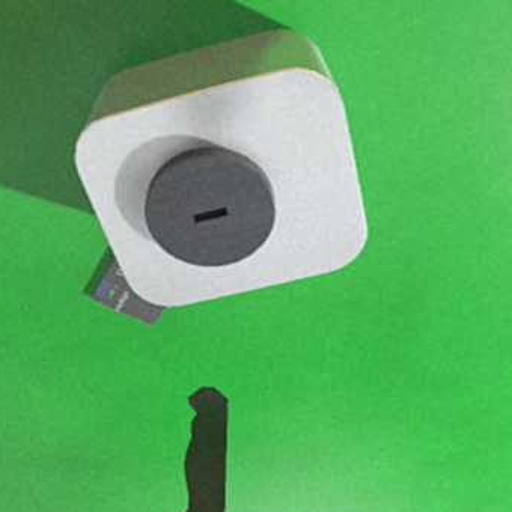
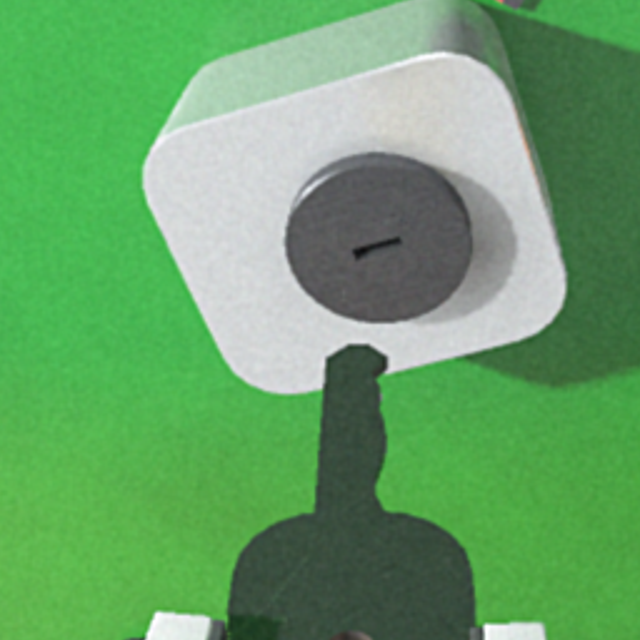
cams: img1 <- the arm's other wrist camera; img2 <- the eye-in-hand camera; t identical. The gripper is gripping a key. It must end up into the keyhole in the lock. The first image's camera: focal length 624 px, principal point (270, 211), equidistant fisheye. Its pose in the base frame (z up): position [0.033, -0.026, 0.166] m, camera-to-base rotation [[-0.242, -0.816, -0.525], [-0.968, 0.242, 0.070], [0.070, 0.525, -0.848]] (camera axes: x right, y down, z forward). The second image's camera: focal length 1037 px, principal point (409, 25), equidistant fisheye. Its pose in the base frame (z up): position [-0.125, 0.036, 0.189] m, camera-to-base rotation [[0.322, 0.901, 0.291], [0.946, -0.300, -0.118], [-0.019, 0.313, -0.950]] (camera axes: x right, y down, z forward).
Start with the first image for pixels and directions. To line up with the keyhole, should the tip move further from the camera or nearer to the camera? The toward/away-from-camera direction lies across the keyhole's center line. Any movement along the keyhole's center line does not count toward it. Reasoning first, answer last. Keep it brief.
The first image: tip at (208, 389), keyhole at (210, 215)
The second image: tip at (358, 349), keyhole at (377, 248)
Let g be the gap along the axis, d the offset away from the first image's camera, and s the offset to the right in the first image
s ≈ 0.0 mm
In the first image it looks 33.8 mm out along the axis: 0.53 g + 0.85 d = 33.8
In the second image it looks 13.0 mm out along the axis: 0.51 g - 0.85 d + 0.09 s = 13.0
Solving: g = 45.0 mm, d = 11.7 mm
Answer: nearer
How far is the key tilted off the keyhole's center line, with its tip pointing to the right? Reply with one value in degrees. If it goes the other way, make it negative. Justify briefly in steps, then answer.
Tip at (208, 389)
20 mm back along its center line: (203, 474)
If it were straight, that would be at (208, 473)
The difference has a component of 5.2 px to the left
At about 5.81 px/mm, that's 5.2 / 5.81 = 0.9 mm
Its tail end leans asin(0.9 / 20) = 3° that way, so its tip points to the right
Answer: 3
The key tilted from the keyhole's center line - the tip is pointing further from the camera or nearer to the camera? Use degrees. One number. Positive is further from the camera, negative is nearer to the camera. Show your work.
Tip at (208, 389)
20 mm back along its center line: (203, 474)
If it were straight, that would be at (208, 473)
The difference has a component of 0.9 px further from the camera
At about 3.18 px/mm, that's 0.9 / 3.18 = 0.3 mm
Its tail end leans asin(0.3 / 20) = 1° that way, so its tip points nearer to the camera
Answer: -1
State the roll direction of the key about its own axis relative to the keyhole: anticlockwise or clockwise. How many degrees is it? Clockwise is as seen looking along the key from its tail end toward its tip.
17° clockwise
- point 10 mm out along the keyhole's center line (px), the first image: (209, 238)
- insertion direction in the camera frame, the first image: [-0.07, -0.53, 0.85]
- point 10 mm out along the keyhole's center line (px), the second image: (375, 280)
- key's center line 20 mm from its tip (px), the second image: (355, 453)
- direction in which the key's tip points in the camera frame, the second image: [-0.03, -0.30, 0.95]
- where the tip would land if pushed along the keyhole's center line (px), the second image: (375, 187)
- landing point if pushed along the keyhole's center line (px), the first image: (209, 255)
